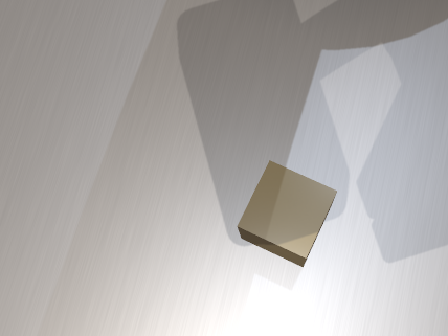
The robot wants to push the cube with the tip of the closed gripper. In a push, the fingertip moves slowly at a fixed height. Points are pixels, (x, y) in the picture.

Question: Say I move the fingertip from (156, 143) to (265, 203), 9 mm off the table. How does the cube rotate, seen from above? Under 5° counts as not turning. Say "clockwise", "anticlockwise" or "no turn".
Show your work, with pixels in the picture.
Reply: In the picture, it goes mostly right.
The center of mass is at (286, 215).
The push's line passes through the center of mass.
Pushing right, through the center of mass, slides it with almost no turn.
Answer: no turn
